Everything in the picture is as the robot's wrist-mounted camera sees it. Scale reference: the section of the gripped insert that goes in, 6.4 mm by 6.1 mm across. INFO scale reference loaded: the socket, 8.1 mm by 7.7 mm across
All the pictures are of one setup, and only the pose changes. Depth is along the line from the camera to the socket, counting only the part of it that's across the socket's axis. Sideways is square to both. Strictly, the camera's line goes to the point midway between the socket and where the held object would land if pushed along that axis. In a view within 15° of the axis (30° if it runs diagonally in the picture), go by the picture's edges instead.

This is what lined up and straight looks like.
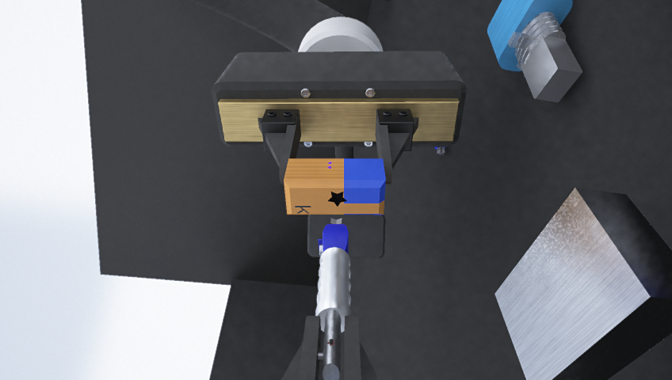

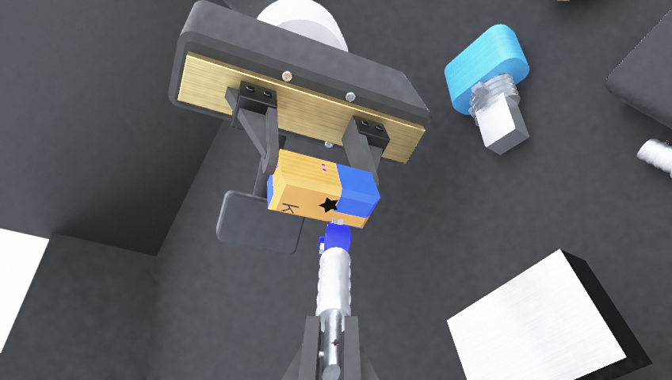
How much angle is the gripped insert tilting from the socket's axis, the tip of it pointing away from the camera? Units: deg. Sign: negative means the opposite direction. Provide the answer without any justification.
5.4

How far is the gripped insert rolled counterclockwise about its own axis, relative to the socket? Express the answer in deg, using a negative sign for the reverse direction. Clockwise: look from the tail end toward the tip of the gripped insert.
11.4

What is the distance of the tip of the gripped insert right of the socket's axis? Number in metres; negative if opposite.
0.0012
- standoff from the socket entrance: 0.0089 m

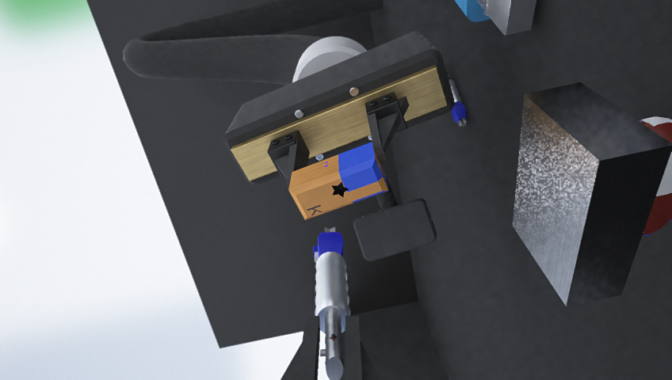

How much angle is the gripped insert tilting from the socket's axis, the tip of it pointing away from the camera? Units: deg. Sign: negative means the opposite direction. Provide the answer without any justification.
2.0

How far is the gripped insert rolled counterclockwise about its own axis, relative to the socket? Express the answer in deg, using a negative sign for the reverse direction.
-21.9

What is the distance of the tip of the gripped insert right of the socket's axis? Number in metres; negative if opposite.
-0.0039
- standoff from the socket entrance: 0.0294 m

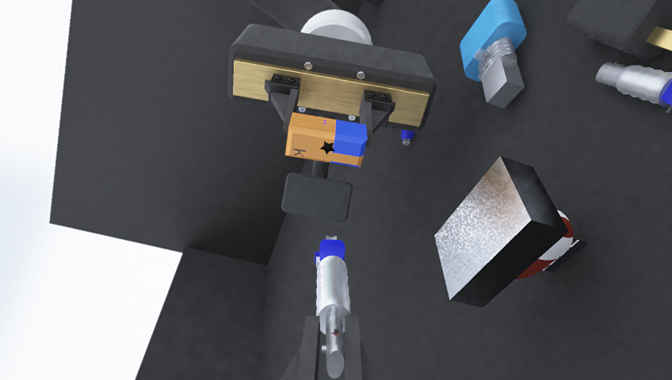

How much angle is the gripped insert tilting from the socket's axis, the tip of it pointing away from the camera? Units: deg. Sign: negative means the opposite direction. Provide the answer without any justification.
11.2

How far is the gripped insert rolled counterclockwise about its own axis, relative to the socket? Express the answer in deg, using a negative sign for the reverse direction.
6.0

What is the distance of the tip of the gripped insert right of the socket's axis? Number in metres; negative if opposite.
0.0040
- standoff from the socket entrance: 0.0697 m

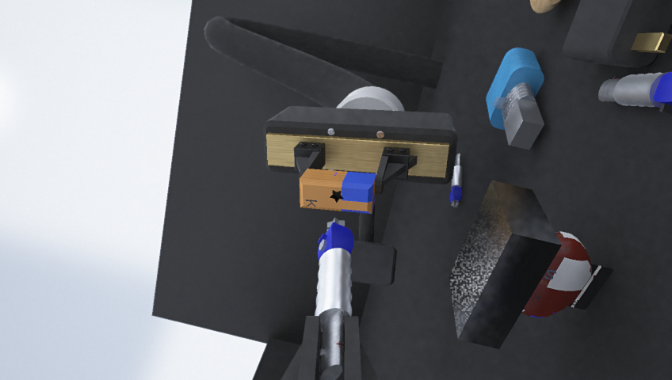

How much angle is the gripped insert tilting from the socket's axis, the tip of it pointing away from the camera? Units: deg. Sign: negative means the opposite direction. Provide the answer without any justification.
-7.6

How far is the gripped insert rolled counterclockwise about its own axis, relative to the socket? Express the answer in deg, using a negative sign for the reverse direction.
-27.6

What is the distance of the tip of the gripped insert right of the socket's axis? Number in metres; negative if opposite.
0.0050
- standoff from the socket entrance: 0.0684 m

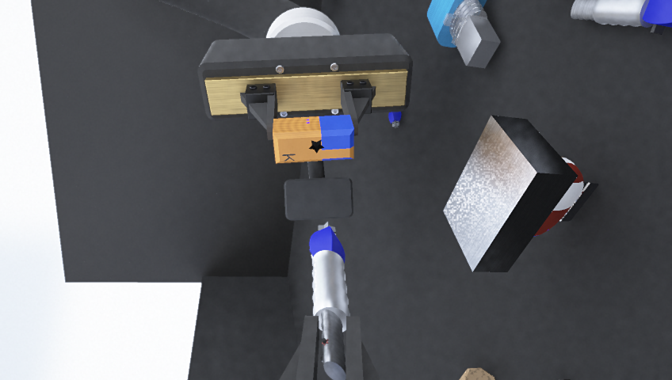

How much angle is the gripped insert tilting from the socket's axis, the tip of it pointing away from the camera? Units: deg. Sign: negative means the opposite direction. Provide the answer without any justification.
2.9

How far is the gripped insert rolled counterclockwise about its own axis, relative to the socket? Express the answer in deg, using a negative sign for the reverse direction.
25.0

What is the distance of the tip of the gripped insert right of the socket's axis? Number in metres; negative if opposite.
0.0000
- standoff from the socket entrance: 0.0651 m

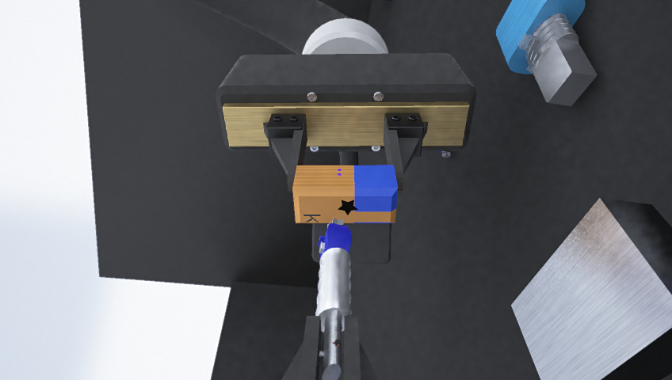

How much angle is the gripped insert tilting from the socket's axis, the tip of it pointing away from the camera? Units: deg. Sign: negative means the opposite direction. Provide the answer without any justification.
0.0

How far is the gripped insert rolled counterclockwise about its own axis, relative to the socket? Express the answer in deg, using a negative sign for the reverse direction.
-14.4

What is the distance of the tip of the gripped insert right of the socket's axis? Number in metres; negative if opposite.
-0.0042
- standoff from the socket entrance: 0.0101 m

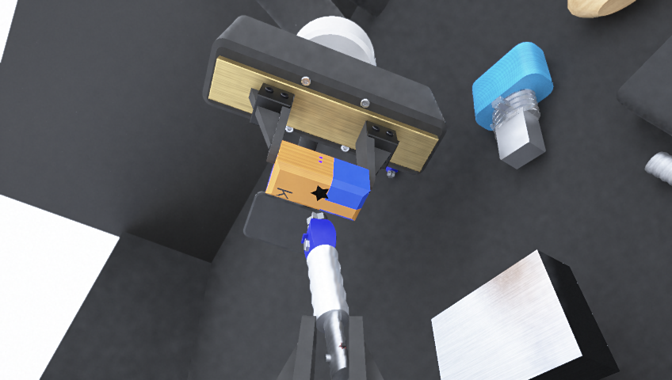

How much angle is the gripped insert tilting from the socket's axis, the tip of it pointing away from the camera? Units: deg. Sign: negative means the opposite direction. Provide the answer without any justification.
-3.7

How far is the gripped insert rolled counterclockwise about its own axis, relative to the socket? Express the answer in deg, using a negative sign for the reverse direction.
7.0

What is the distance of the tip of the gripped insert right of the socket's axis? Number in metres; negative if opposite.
-0.0009
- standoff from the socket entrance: 0.0216 m
